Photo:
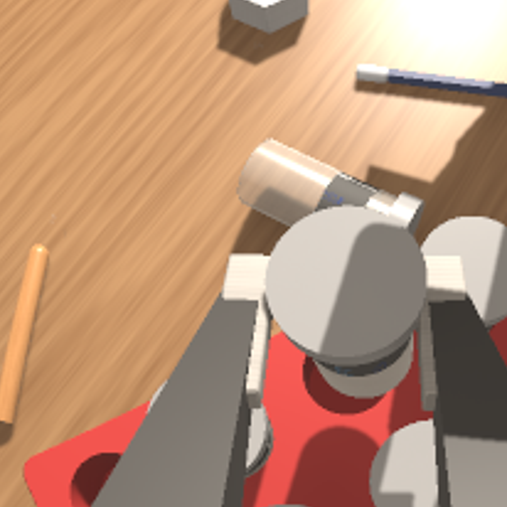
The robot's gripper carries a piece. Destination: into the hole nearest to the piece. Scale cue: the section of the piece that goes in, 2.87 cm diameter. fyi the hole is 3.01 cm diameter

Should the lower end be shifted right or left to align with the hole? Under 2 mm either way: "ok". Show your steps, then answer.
Lower end at (364, 352), hole at (347, 371)
Gap along the axis ≈ 28.7 mm
Pushed straight in, it lands at (364, 369)
Its miss has a component of 17.2 px right
Scale that way ≈ 3.0 px/mm
Offset = 17.2 / 3.0 = 5.7 mm
Final answer: left
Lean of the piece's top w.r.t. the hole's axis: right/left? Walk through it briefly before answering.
Lower end at (364, 352)
50 mm back along its center line: (351, 303)
If it were straight, that would be at (364, 307)
The difference has a component of 12.7 px left
At about 4.31 px/mm, that's 12.7 / 4.31 = 2.9 mm
Its top leans asin(2.9 / 50) = 3° that way, so its lower end points right
Final answer: left
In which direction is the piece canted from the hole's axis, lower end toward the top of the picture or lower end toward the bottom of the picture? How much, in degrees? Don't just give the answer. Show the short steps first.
Lower end at (364, 352)
50 mm back along its center line: (351, 303)
If it were straight, that would be at (364, 307)
The difference has a component of 4.3 px toward the top of the picture
At about 4.05 px/mm, that's 4.3 / 4.05 = 1.1 mm
Its top leans asin(1.1 / 50) = 1° that way, so its lower end points toward the bottom of the picture
Final answer: down, 1°
